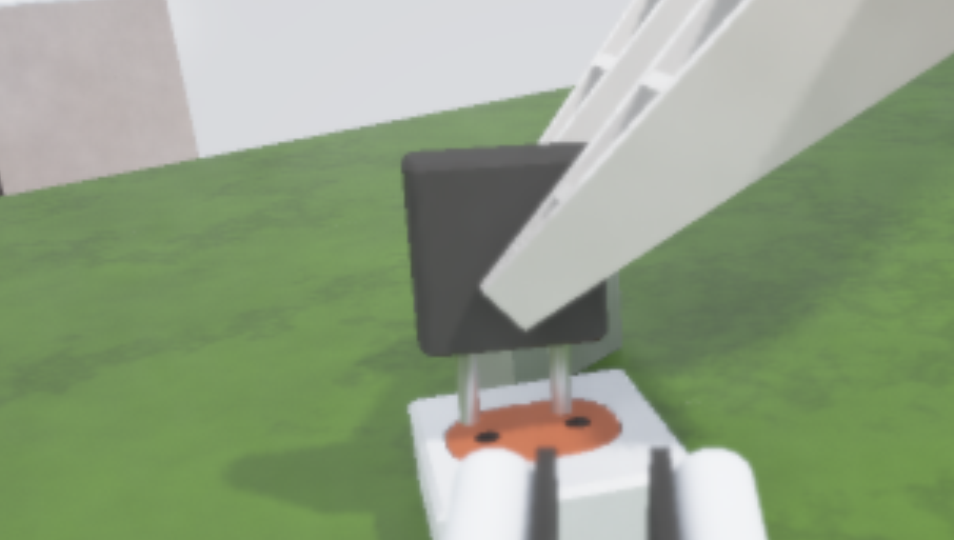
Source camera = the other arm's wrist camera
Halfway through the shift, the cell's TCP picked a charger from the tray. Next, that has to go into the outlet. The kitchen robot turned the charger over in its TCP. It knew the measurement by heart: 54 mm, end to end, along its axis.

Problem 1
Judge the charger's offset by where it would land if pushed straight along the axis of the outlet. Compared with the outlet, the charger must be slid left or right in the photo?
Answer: Right
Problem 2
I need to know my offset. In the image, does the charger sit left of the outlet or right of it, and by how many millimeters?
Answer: Left of it, 3.1 mm
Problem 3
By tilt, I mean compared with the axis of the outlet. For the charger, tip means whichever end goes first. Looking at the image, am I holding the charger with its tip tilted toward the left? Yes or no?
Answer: Yes
